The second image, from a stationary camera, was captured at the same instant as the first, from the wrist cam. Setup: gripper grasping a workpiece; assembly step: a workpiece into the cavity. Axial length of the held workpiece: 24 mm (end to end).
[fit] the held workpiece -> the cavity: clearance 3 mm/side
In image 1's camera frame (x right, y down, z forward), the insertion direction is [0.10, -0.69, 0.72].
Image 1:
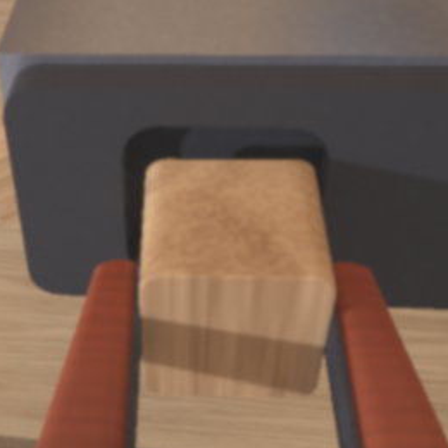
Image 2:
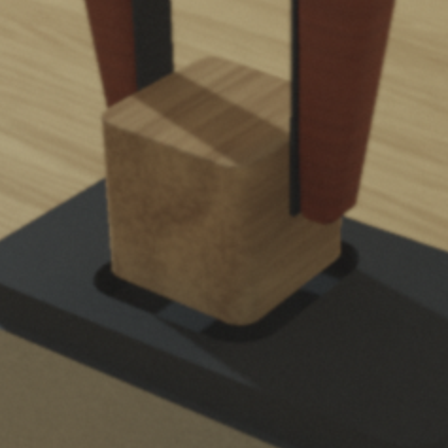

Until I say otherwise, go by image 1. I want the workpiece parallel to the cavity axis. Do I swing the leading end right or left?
Right
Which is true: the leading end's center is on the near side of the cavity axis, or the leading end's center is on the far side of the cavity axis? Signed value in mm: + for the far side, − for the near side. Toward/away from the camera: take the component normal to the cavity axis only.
1.2
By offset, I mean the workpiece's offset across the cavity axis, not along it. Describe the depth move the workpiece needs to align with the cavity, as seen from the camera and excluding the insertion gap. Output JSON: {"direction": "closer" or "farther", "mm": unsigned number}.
{"direction": "closer", "mm": 1.2}
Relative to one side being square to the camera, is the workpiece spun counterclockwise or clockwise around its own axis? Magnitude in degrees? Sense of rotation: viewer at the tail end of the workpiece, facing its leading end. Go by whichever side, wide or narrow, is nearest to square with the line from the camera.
5 deg clockwise
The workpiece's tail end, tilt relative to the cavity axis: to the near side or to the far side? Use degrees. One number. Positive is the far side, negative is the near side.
0
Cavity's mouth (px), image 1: [221, 208]
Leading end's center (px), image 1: [226, 222]
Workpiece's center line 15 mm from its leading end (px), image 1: [230, 292]
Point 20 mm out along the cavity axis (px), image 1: [221, 302]
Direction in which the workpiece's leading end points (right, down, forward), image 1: [0.07, -0.69, 0.72]
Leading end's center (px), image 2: [227, 261]
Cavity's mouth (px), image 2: [228, 267]
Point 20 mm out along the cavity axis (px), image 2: [222, 142]
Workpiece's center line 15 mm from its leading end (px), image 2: [225, 168]
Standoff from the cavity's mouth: 2.0 mm
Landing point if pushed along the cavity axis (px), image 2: [228, 273]
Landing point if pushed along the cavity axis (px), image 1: [226, 214]
